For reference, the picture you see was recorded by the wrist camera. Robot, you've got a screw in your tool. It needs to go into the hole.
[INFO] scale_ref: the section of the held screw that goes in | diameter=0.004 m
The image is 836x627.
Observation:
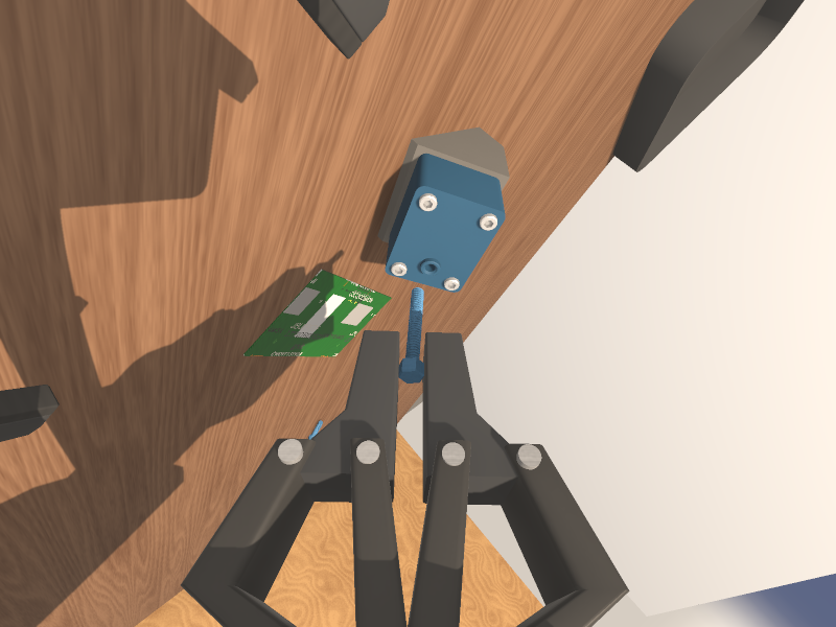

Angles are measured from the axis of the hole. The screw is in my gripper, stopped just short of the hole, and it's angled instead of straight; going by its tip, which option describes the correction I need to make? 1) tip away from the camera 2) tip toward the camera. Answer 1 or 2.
2
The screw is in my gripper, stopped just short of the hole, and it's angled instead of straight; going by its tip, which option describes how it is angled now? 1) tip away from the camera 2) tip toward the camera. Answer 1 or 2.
1
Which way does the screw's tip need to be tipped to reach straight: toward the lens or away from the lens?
Toward the lens, by 2°.
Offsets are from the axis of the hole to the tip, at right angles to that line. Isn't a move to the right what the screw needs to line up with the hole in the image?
Yes
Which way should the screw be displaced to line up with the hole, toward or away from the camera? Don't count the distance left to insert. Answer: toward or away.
away
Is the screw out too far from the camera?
No
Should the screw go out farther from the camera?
Yes
